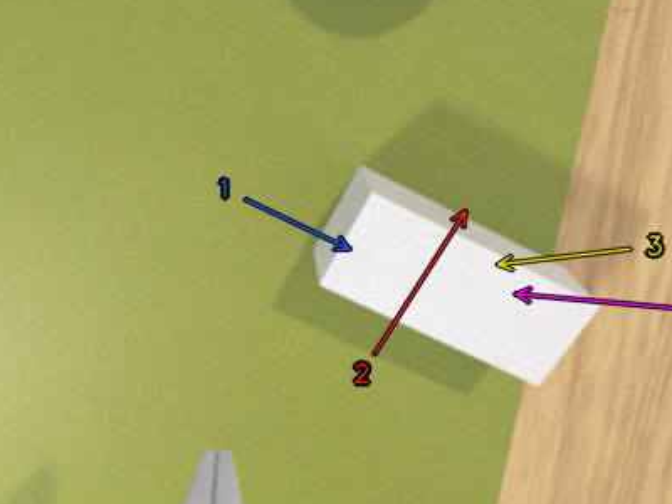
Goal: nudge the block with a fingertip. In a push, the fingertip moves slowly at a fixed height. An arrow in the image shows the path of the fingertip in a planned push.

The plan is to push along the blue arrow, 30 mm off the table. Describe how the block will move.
It slides along with almost no turn.
